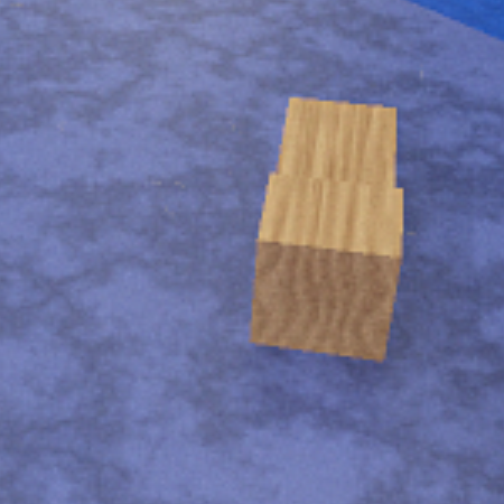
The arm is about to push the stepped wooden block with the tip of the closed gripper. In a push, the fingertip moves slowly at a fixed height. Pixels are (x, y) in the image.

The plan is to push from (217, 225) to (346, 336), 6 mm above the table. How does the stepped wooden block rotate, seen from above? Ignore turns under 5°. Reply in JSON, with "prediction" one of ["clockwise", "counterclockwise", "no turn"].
{"prediction": "counterclockwise"}
